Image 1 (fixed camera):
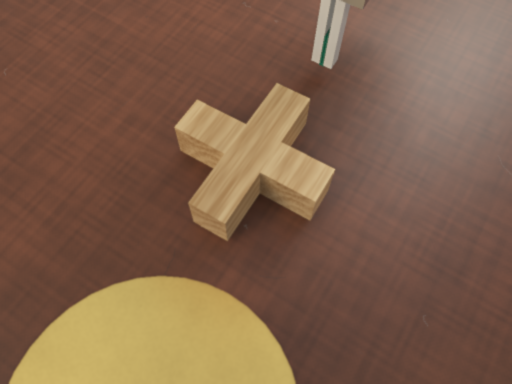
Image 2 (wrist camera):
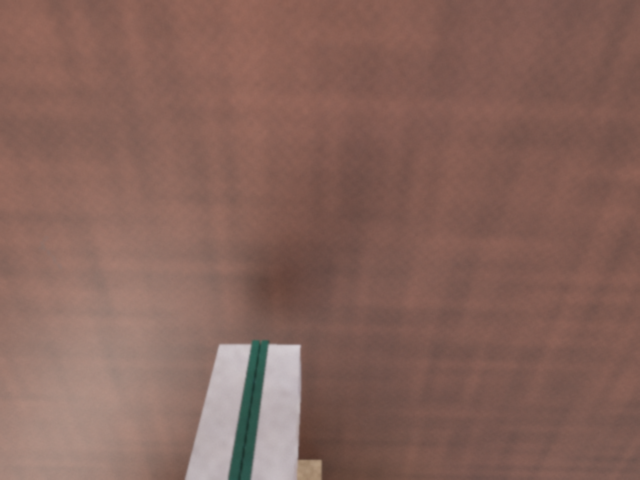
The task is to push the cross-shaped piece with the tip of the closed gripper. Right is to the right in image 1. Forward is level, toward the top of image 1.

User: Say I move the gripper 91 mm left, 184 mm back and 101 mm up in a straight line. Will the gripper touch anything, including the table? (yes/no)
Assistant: yes
